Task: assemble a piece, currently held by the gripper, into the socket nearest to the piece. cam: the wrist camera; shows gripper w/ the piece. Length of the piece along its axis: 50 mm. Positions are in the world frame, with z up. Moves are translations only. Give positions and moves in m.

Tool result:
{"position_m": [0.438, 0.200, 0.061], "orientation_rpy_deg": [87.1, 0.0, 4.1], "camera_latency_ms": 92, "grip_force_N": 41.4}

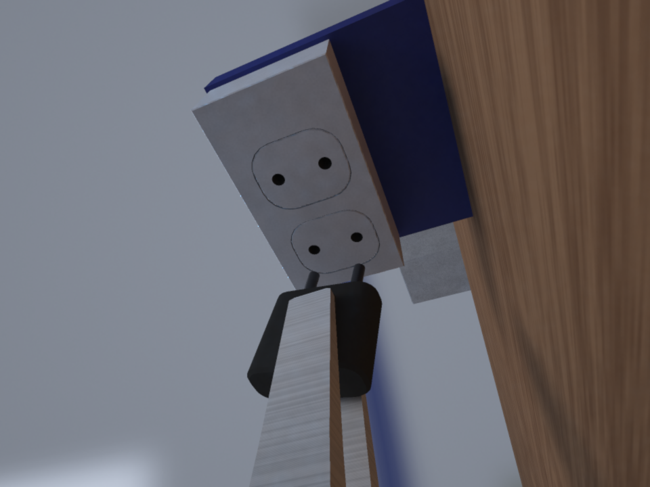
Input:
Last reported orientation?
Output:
[87.1, 0.0, 4.1]
